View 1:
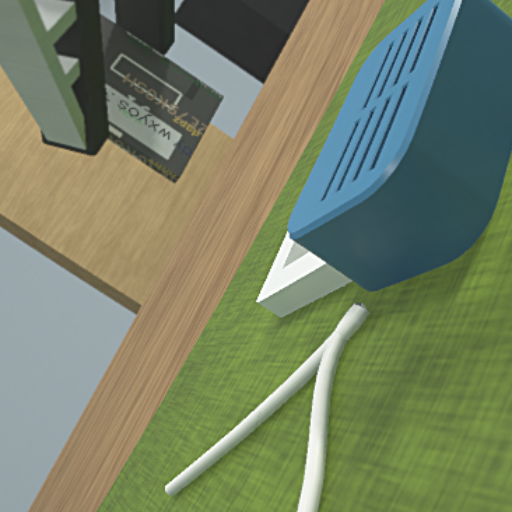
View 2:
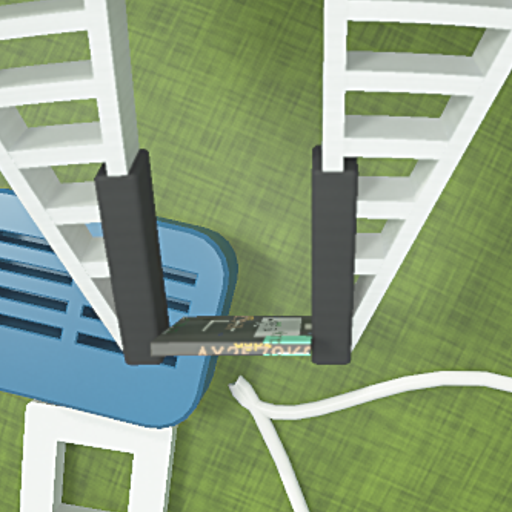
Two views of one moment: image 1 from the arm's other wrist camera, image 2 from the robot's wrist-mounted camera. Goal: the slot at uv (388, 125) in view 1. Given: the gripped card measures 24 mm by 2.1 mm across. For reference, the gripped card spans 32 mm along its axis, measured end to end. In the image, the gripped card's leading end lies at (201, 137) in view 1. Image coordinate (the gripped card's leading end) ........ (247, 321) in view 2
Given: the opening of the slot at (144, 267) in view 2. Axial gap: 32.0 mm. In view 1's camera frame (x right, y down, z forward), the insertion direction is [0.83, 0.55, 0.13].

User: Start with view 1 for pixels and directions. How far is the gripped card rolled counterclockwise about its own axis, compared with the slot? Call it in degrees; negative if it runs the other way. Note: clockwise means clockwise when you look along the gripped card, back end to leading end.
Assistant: +15

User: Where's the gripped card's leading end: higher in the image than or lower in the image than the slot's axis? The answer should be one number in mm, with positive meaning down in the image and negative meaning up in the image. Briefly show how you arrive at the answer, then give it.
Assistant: Leading end at (201, 137), slot at (388, 125)
Gap along the axis ≈ 32.0 mm
Pushed straight in, it lands at (339, 233)
Its miss has a component of 116.1 px down in the image
Scale that way ≈ 5.03 px/mm
Offset = 116.1 / 5.03 = 23.1 mm
Answer: +23.1

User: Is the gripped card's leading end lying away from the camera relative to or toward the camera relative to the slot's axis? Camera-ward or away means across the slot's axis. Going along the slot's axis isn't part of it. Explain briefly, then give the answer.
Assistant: View 1: leading end at (201, 137), slot at (388, 125)
View 2: leading end at (247, 321), slot at (144, 267)
Let g be the gap along the axis, d the offset away from view 1's camera, and s the offset downward in view 1
s ≈ 23.1 mm
In view 1 it looks 25.7 mm out along the axis: 0.96 g + 0.29 d - 0.02 s = 25.7
In view 2 it looks -15.5 mm out along the axis: 0.22 g + 0.9 d - 0.38 s = -15.5
Solving: g = 31.9 mm, d = -15.3 mm
Answer: Toward
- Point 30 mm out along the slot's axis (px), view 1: (272, 40)
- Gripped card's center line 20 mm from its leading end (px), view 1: (109, 76)
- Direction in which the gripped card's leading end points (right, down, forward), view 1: [0.83, 0.55, 0.13]
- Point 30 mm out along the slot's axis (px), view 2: (112, 278)
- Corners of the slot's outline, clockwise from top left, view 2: (95, 251), (196, 274), (194, 285), (93, 261)
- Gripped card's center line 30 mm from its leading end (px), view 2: (231, 346)
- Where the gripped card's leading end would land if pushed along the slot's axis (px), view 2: (259, 303)

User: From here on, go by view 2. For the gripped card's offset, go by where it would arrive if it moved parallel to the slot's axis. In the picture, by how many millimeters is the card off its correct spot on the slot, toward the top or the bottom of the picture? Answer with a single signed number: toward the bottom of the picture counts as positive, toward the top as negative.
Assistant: +8.7 mm
